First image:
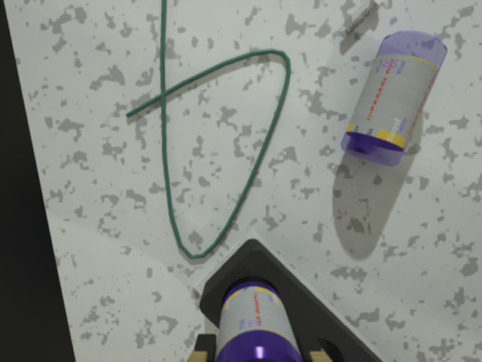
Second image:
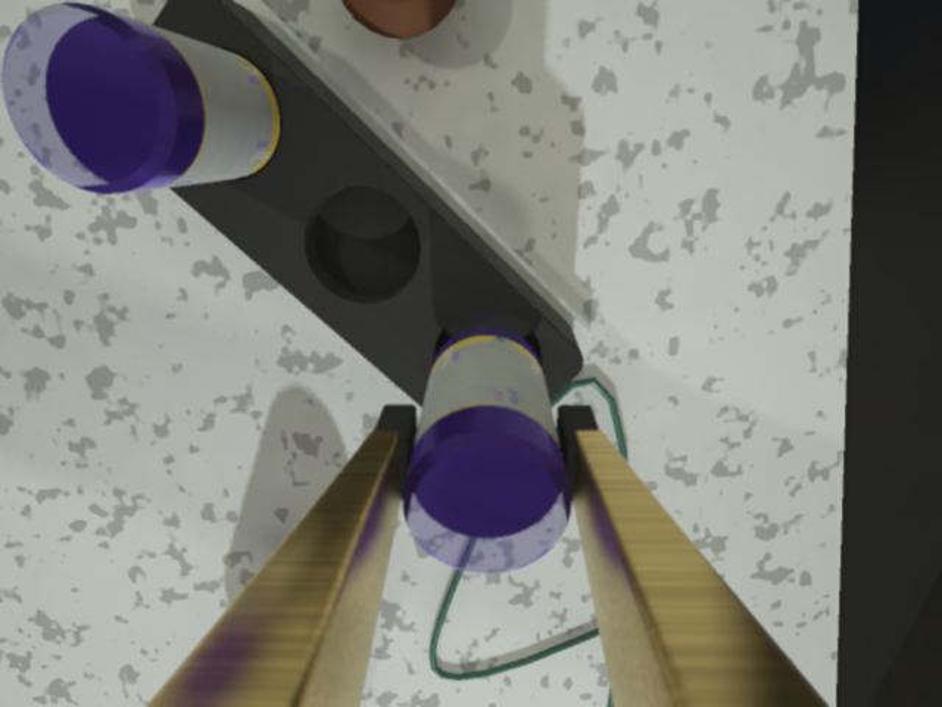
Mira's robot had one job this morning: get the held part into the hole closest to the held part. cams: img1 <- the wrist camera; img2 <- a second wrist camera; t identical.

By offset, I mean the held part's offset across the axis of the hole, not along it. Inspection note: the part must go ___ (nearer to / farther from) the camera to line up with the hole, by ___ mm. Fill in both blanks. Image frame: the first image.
Farther from, 1 mm
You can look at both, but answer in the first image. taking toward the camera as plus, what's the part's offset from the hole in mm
+1 mm
